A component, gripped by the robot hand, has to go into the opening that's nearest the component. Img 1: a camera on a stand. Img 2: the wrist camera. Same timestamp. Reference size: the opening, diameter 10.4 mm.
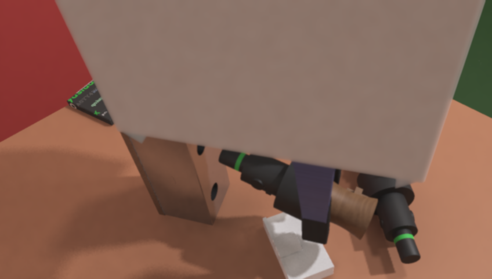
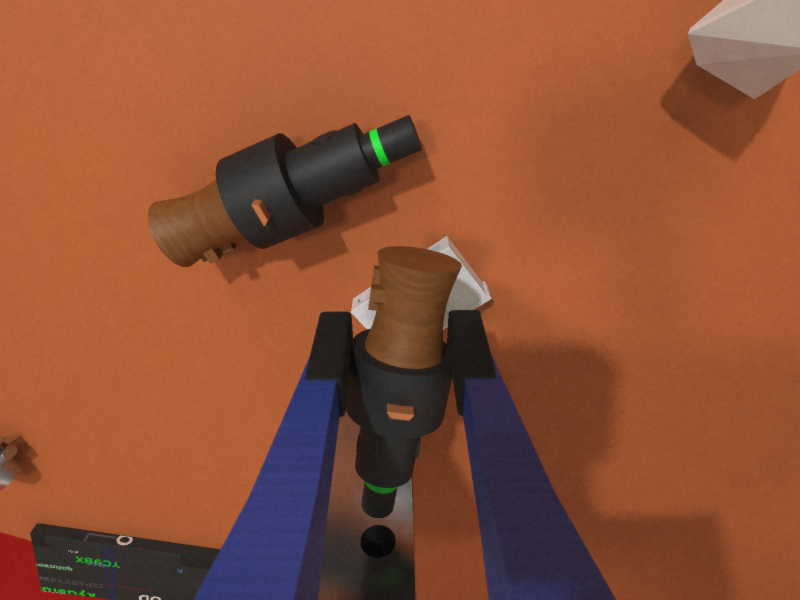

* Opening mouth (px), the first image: (201, 145)
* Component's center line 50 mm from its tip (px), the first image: (317, 196)
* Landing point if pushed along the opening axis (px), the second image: (378, 529)
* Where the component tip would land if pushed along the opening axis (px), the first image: (202, 150)
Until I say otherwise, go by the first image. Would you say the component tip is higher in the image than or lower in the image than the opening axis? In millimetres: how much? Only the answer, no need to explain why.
Lower, 2 mm
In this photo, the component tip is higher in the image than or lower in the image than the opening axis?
Lower
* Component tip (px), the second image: (377, 506)
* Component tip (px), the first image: (222, 153)
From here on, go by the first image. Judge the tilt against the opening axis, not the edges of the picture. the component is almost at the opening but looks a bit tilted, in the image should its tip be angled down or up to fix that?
its tip should be angled down.
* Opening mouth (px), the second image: (378, 540)
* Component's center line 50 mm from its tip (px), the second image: (403, 352)
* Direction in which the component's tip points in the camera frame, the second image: [-0.15, 0.92, 0.35]
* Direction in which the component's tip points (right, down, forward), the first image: [-0.89, -0.39, 0.24]
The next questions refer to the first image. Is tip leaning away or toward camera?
toward
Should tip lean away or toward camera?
away
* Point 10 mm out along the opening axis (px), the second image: (376, 519)
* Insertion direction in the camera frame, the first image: [-0.95, -0.15, 0.28]
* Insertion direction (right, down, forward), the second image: [0.01, 0.85, 0.52]
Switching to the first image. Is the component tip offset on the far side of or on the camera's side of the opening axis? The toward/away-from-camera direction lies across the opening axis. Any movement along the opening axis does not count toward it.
Far side
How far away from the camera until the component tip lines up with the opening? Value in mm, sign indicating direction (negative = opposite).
-3
